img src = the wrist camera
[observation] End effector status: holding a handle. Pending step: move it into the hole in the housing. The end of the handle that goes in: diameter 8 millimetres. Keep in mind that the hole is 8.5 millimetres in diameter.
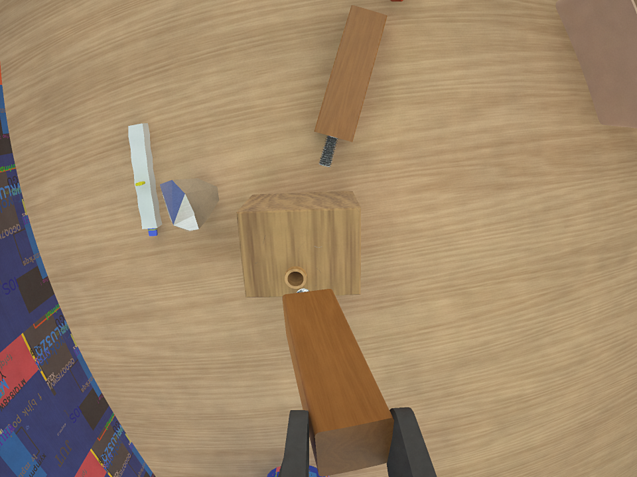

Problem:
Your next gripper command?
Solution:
Tilt the handle's rear end 10° left, pivoting on its tip. Shift the handle 5 mm left and 1 mm closer to the camera. Then slide it straight in.
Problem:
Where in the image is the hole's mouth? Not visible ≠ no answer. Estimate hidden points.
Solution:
(295, 278)
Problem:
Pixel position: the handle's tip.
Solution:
(303, 295)
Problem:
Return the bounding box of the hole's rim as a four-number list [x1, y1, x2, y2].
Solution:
[287, 271, 303, 286]
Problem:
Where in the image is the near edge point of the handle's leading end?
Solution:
(304, 288)
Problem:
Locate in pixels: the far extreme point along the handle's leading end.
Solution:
(302, 302)
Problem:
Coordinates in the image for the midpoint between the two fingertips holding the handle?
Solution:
(348, 422)
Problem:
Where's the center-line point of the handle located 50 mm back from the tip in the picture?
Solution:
(323, 356)
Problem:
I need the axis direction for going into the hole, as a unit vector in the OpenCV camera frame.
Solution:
[0.00, -0.31, 0.95]
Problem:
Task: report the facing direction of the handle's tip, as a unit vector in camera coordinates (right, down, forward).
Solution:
[-0.18, -0.31, 0.93]
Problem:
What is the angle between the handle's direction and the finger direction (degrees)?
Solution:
11°
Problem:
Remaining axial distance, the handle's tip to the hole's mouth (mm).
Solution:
15 mm
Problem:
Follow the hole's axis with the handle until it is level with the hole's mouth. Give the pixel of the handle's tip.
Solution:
(304, 282)
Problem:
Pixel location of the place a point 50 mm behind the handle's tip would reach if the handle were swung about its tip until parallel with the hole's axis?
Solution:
(298, 356)
